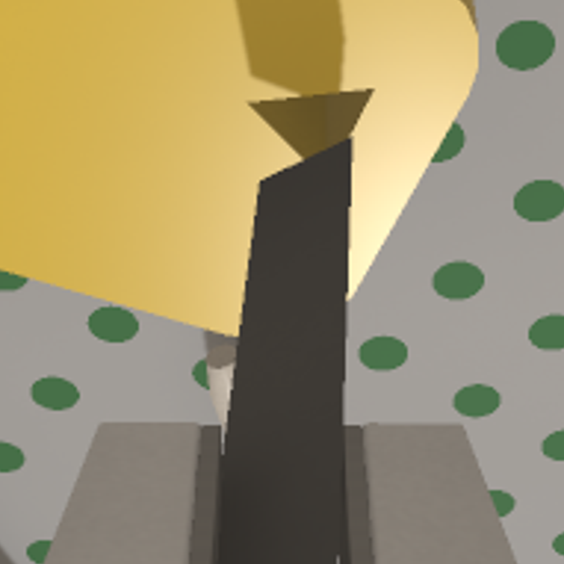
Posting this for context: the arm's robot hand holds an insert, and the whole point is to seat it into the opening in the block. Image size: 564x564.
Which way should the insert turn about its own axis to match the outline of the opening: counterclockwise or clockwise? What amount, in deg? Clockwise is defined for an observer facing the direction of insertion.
clockwise, 21 degrees
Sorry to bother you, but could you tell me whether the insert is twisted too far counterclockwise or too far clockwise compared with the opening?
Counterclockwise
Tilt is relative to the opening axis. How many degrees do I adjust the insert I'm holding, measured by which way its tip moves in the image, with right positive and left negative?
-2°
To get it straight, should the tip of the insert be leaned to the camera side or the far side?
Lean it 11° to the camera side.
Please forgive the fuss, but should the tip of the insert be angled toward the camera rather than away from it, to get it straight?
Yes
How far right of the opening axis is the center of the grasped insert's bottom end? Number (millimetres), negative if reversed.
0.5
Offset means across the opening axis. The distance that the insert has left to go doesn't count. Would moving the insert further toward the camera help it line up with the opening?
Yes
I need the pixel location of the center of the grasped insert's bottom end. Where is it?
(320, 181)
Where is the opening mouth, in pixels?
(315, 125)
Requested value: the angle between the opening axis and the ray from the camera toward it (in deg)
37 degrees
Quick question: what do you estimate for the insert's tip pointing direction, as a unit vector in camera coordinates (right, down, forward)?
[0.03, -0.57, 0.82]
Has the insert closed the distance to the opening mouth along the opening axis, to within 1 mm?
no
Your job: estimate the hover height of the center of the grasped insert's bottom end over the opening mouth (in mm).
7.6 mm
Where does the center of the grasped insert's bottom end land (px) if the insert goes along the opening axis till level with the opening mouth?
(320, 136)
